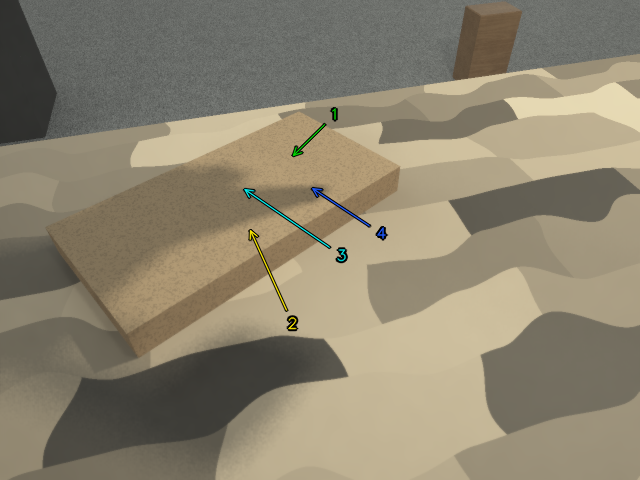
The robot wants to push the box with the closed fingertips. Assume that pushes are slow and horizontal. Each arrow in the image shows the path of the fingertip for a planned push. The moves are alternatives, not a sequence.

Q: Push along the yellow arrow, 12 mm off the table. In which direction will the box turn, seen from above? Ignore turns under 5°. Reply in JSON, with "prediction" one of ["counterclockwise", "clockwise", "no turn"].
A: {"prediction": "no turn"}

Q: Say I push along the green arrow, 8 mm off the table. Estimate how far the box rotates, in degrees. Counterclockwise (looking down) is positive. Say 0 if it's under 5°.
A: 0
